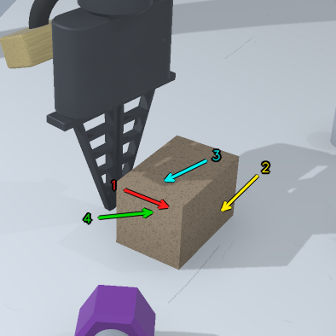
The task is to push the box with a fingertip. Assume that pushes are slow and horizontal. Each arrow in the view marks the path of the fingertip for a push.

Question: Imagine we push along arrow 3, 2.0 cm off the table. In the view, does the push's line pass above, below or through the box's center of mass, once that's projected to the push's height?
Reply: Above it

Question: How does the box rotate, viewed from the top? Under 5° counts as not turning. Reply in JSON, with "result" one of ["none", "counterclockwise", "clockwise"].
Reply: {"result": "counterclockwise"}
